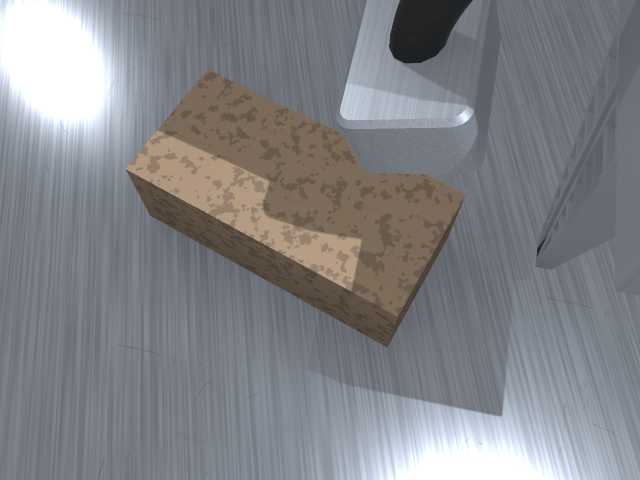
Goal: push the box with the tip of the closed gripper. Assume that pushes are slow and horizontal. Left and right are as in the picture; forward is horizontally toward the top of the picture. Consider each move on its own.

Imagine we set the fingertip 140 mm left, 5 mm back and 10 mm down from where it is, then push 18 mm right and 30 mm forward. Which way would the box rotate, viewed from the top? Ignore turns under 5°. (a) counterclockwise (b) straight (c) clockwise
c

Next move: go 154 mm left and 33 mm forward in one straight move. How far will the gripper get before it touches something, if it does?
About 31 mm

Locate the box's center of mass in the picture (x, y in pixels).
(295, 205)

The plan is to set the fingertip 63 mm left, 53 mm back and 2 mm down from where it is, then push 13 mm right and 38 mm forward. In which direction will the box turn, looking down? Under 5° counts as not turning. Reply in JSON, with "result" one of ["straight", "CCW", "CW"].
{"result": "CCW"}

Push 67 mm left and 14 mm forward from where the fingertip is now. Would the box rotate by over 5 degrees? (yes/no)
no

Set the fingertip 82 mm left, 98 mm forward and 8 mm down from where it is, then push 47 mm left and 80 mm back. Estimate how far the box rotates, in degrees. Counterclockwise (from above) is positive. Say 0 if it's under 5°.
44

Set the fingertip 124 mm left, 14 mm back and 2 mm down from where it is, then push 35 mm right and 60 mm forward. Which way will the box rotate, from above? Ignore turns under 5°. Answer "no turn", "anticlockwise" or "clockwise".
clockwise

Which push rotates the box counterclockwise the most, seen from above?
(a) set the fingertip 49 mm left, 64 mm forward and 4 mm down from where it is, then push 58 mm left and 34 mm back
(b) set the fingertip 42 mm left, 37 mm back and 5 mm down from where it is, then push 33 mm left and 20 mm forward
(a)

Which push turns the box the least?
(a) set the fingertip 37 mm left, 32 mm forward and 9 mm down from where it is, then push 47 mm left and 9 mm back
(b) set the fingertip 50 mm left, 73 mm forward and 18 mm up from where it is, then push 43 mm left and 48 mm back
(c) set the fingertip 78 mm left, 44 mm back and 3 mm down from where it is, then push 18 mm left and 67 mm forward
(b)

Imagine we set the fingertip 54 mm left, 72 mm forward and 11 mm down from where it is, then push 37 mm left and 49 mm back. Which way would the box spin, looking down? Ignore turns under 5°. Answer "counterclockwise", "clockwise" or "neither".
neither

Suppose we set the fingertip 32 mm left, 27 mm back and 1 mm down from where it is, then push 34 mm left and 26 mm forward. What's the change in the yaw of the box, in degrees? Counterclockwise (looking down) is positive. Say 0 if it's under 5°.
0

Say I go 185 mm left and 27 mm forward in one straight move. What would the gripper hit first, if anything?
The box
